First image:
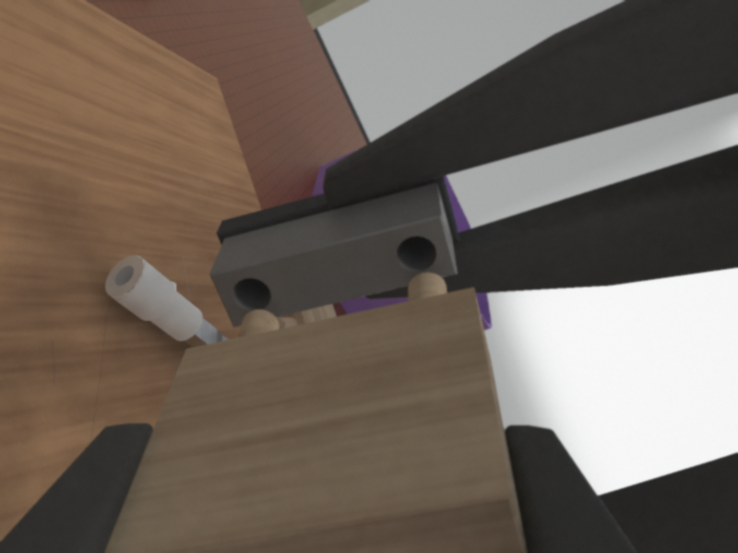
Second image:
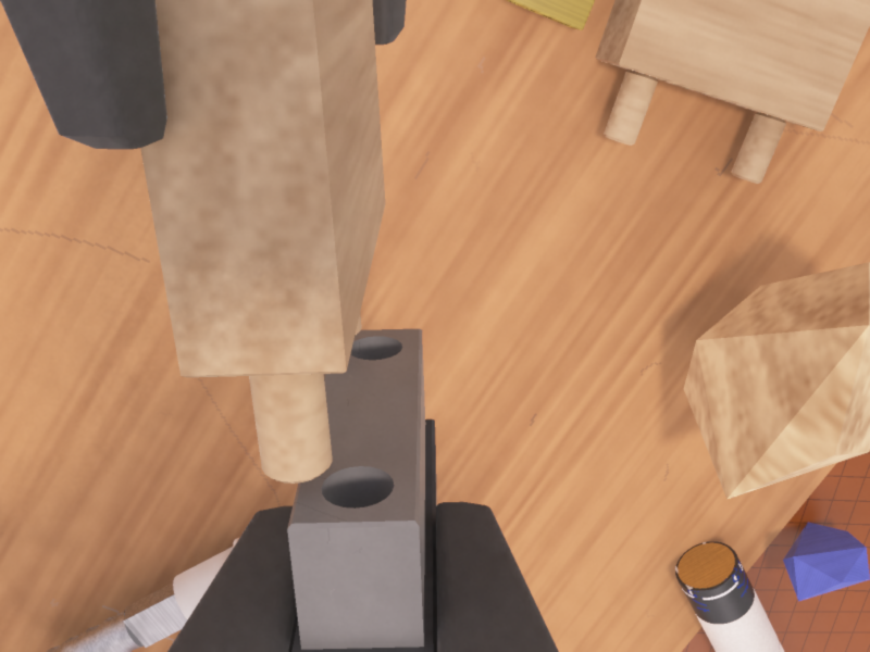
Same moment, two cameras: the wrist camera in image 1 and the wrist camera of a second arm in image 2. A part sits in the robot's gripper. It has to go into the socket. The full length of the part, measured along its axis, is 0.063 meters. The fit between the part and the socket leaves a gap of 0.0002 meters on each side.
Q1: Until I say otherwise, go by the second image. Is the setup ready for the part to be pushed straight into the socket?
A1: No. Shift the part 6 mm to the right. Then slide it straight in.
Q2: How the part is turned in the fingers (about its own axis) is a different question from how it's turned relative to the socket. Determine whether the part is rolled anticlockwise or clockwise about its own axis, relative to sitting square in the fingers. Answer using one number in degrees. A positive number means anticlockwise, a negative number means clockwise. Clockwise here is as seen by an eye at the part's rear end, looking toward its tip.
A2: 15
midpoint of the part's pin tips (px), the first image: (342, 305)
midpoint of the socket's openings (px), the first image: (332, 274)
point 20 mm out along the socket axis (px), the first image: (325, 330)
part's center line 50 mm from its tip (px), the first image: (321, 494)
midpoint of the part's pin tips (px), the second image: (319, 390)
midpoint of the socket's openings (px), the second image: (367, 407)
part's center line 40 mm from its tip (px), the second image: (283, 54)
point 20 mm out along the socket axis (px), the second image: (357, 256)
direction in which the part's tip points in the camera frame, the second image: [0.04, 0.91, 0.41]
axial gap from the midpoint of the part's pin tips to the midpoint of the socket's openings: 3 mm
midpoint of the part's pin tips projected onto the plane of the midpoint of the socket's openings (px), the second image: (321, 410)
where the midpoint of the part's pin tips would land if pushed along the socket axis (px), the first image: (343, 298)
